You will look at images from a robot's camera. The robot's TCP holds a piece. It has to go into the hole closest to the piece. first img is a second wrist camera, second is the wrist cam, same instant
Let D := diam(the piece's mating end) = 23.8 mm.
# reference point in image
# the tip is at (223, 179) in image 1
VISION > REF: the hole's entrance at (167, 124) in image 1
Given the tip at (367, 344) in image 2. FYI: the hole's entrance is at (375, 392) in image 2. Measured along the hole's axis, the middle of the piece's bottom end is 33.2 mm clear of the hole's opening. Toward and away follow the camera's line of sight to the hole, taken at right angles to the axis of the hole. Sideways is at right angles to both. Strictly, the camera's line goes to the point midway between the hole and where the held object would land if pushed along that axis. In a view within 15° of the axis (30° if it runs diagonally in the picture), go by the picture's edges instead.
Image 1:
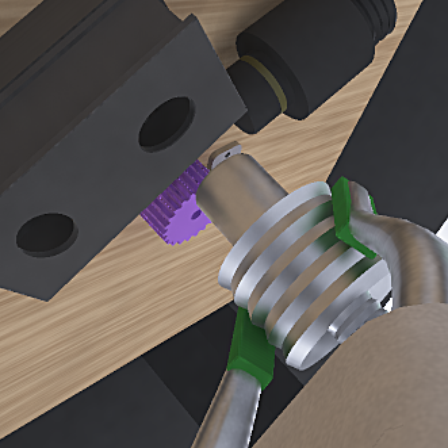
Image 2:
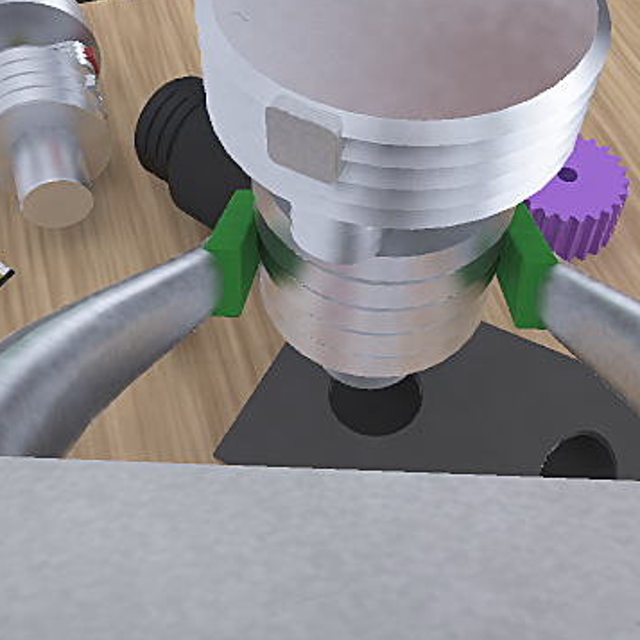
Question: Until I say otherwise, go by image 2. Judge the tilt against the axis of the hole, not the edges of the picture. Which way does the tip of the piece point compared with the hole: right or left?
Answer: Left
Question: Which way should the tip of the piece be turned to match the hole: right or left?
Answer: Right
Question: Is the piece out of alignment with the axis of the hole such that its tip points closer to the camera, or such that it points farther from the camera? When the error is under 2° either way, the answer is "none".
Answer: none
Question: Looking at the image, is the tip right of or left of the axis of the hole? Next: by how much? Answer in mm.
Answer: Left, 2 mm
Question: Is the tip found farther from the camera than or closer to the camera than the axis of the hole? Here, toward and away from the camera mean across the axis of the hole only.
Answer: Closer
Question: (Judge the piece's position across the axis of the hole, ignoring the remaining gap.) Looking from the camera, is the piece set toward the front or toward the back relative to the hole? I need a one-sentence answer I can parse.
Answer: It is set toward the front.
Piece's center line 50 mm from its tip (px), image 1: (328, 291)
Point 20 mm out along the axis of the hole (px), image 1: (203, 159)
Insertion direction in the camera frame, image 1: [-0.70, -0.61, 0.37]
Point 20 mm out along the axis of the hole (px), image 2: (376, 353)
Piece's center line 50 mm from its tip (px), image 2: (382, 199)
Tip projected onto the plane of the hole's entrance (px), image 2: (367, 410)
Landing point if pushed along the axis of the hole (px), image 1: (161, 119)
